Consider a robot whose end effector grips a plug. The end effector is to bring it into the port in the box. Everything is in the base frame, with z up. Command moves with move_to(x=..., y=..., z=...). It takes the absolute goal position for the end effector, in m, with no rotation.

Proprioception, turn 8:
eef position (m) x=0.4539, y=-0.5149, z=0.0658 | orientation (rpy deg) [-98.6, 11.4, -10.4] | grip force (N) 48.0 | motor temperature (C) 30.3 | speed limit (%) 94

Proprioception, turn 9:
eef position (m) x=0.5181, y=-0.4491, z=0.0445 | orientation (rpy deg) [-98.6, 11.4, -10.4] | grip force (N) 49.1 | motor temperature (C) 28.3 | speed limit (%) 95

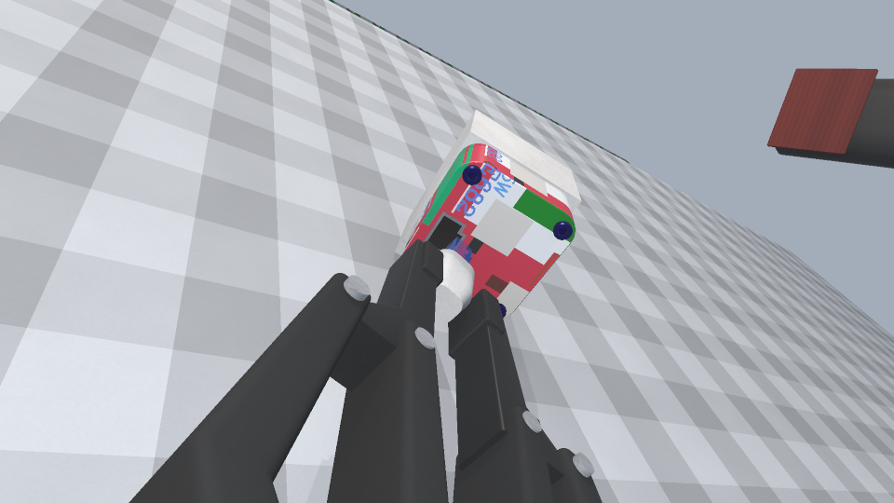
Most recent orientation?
[-98.6, 11.4, -10.4]
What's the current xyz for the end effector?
x=0.5181, y=-0.4491, z=0.0445
